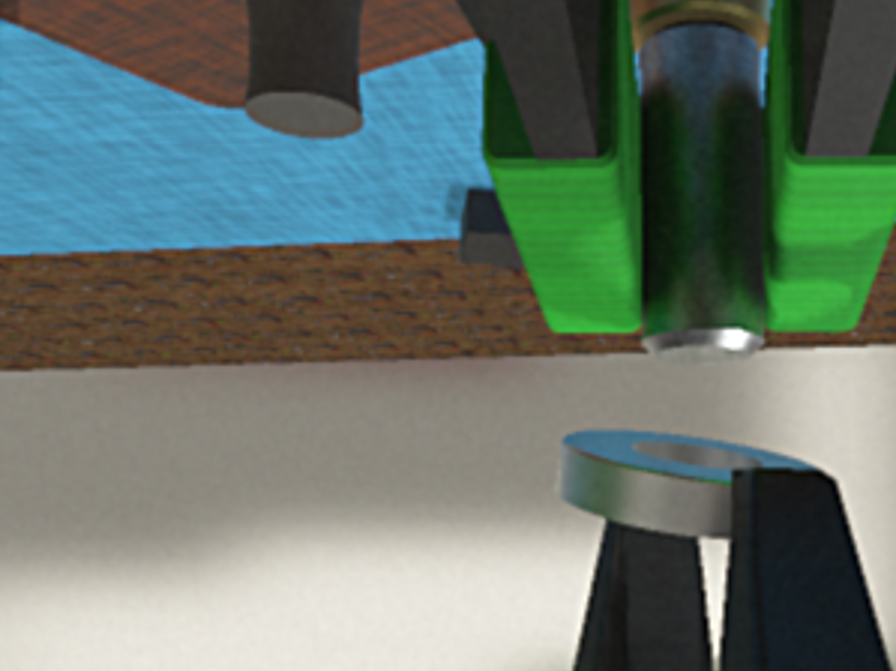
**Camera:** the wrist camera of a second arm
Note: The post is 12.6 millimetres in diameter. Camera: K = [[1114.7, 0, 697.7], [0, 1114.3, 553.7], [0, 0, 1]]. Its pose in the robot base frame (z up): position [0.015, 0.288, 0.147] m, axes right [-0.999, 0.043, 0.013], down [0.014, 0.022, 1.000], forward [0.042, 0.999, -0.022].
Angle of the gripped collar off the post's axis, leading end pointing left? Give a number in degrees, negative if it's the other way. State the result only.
-9
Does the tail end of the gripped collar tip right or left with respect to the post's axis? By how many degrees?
9° left
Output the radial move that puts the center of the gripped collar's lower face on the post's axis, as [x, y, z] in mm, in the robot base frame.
[-0.6, 3.9, 0.0]
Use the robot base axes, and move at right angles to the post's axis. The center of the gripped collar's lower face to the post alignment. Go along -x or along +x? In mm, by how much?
0.6 mm -x
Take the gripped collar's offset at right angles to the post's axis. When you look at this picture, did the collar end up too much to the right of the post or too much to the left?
left
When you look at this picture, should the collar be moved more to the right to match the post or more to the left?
right
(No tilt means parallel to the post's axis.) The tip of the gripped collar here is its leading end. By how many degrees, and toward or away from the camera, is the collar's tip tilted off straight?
15 degrees, toward the camera.
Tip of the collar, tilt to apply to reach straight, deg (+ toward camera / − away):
-15°
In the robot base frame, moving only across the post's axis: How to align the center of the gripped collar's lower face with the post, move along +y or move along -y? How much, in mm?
3.9 mm +y
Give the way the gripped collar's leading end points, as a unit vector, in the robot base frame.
[-0.17, -0.25, -0.95]
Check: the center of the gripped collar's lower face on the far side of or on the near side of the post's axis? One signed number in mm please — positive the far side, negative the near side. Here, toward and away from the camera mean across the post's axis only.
-3.8
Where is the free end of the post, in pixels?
(703,355)
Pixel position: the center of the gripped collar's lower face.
(697,454)
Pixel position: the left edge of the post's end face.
(655,356)
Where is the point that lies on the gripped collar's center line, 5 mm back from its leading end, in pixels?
(690,503)
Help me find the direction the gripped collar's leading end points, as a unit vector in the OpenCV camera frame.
[0.14, -0.96, -0.23]
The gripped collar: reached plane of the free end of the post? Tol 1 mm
no
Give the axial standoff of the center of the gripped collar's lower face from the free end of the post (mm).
10.7
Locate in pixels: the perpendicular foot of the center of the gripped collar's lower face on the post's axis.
(704,459)
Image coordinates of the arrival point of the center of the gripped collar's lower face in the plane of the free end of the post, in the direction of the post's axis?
(695,348)
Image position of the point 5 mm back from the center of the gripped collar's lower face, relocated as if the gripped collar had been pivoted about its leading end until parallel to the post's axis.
(697,505)
